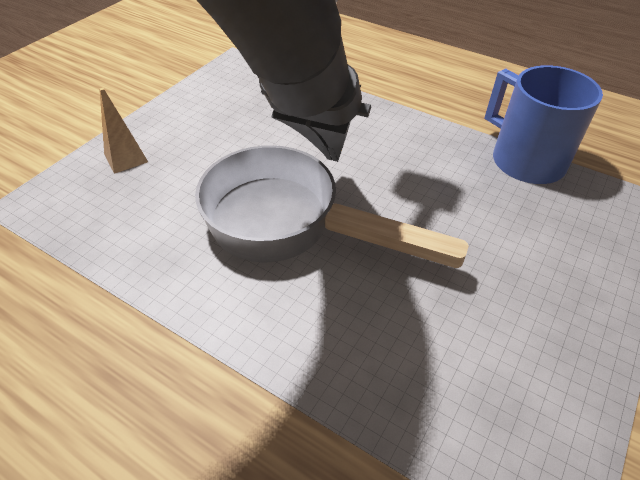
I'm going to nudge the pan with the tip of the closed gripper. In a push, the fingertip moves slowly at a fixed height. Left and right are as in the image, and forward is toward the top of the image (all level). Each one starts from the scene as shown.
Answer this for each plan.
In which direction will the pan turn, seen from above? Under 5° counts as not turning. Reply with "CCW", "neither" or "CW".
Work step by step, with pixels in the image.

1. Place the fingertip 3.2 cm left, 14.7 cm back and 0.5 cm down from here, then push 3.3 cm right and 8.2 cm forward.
Center of mass: (278, 210)
Path: (301, 264) to (338, 198)
Looking along the push, its line passes 5.3 cm right of the center of mass.
Pushing on the right turns it counterclockwise.
Answer: CCW

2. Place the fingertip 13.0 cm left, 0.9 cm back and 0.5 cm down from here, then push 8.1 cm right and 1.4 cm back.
Center of mass: (278, 210)
Path: (209, 160) to (287, 170)
Looking along the push, its line passes 4.5 cm left of the center of mass.
Pushing on the left turns it clockwise.
Answer: CW

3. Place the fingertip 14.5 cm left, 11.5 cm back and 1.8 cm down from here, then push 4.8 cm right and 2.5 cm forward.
Center of mass: (278, 210)
Path: (179, 245) to (234, 225)
Looking along the push, its line passes 0.1 cm right of the center of mass.
That leaves almost no lever to turn it.
Answer: neither

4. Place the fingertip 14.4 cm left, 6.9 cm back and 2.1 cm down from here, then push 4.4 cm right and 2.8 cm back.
Center of mass: (278, 210)
Path: (189, 212) to (231, 233)
Looking along the push, its line passes 4.8 cm right of the center of mass.
Pushing on the right turns it counterclockwise.
Answer: CCW

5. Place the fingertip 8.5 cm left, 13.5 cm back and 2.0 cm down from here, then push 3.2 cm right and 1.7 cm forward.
Center of mass: (278, 210)
Path: (242, 264) to (278, 250)
Looking along the push, its line passes 4.6 cm right of the center of mass.
Pushing on the right turns it counterclockwise.
Answer: CCW
